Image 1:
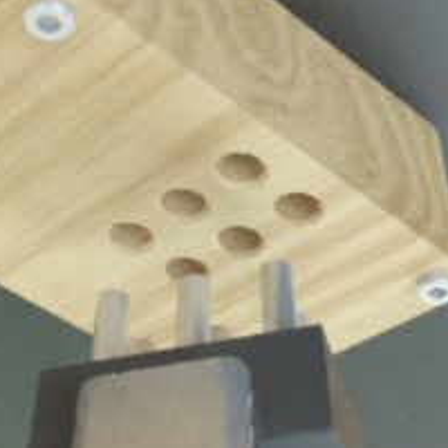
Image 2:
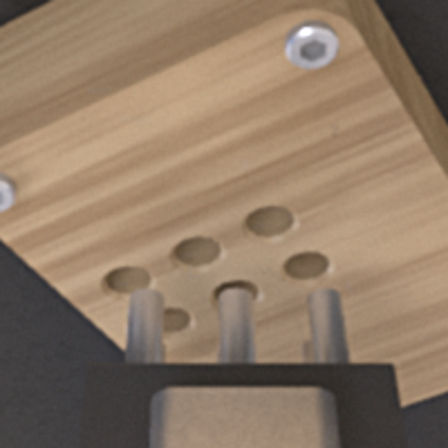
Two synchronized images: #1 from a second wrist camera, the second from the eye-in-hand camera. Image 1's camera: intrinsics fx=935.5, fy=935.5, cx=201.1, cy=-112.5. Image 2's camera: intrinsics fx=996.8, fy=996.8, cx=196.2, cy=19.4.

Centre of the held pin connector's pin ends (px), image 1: (205, 310)
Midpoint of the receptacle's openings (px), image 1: (211, 225)
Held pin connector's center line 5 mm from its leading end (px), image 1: (205, 342)
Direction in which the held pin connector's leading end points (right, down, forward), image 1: [0.01, -0.52, 0.85]
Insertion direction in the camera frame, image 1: [0.05, -0.57, 0.82]
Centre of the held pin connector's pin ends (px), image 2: (234, 323)
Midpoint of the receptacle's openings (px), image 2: (217, 276)
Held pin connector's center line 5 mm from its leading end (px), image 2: (235, 356)
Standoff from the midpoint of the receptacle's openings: 11.1 mm
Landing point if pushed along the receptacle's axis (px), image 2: (228, 258)
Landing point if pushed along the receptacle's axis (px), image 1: (209, 242)
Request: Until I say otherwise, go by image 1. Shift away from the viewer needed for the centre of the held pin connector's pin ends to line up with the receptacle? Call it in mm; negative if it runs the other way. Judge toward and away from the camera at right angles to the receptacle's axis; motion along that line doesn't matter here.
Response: -4.3
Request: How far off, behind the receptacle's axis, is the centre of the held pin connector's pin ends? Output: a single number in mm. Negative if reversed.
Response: +4.3
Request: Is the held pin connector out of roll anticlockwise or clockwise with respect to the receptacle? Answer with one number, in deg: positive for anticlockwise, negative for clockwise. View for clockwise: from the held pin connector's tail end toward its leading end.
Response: -29.6
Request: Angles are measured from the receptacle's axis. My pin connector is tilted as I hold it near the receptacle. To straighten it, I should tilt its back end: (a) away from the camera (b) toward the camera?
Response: a
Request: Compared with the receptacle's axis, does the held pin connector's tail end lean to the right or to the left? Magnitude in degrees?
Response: 2.2 degrees right
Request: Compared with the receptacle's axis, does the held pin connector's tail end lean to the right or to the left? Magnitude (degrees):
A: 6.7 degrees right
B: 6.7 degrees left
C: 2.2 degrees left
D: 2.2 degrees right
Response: D
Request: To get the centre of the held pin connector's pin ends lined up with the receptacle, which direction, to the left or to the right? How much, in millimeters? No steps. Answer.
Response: 0.2 mm right
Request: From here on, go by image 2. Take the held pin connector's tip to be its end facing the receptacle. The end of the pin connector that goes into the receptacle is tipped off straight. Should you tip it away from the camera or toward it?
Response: away
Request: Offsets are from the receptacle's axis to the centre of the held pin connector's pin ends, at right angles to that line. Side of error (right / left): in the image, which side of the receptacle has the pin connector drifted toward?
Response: Right
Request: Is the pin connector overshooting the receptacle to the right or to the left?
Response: right
